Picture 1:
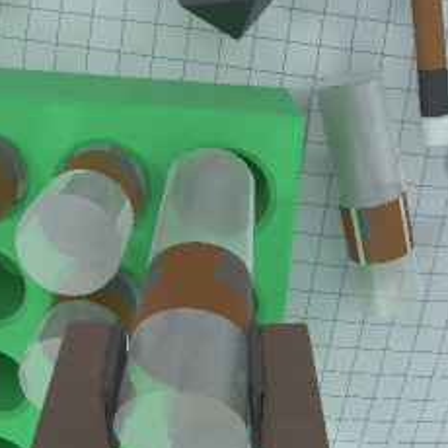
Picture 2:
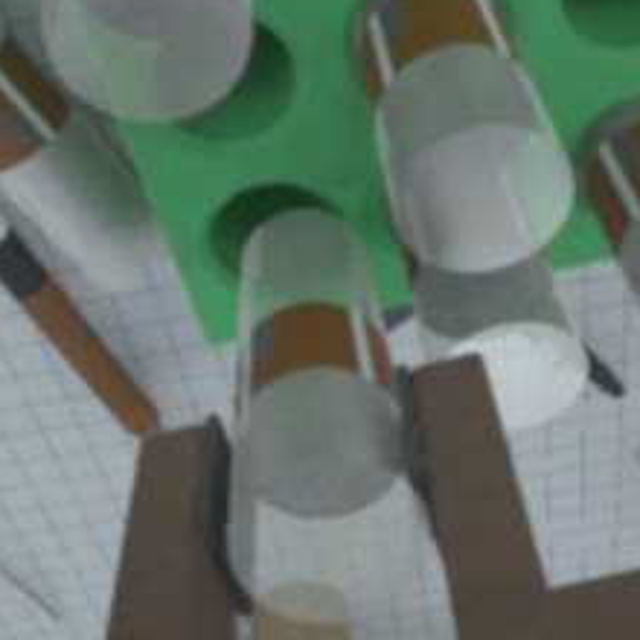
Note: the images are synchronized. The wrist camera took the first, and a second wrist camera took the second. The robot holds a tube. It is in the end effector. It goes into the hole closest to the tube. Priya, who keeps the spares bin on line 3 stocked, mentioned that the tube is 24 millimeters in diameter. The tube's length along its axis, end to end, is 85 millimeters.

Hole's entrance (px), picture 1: [226, 197]
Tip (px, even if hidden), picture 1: [210, 183]
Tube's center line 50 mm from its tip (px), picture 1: [195, 306]
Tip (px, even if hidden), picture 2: [304, 266]
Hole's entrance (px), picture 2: [274, 242]
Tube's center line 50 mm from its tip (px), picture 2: [316, 396]
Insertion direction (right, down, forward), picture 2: [-0.07, -0.65, 0.76]
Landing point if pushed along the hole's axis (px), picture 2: [303, 255]
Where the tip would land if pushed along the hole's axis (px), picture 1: [210, 180]

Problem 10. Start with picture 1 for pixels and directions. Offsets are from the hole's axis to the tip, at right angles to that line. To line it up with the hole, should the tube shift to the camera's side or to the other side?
the other side

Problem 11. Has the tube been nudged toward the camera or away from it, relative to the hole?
Toward it

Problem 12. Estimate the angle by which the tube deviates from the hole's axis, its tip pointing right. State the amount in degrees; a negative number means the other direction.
3

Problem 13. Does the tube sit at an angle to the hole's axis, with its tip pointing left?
No

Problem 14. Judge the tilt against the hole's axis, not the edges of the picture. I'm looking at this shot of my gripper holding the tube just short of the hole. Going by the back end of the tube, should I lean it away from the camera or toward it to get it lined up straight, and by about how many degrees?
Toward the camera, 17°

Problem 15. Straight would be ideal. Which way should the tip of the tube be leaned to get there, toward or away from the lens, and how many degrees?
Away from the lens, 17°
